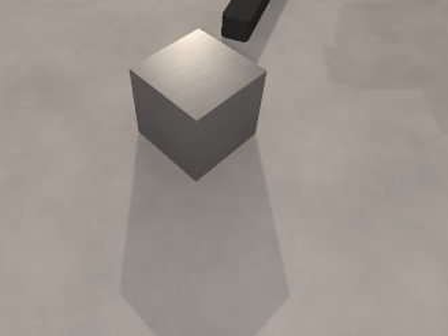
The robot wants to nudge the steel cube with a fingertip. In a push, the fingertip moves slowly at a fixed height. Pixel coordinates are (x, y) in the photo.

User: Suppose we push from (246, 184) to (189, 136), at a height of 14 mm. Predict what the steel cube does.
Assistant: It slides, and turns clockwise by about 20° (seen from above).
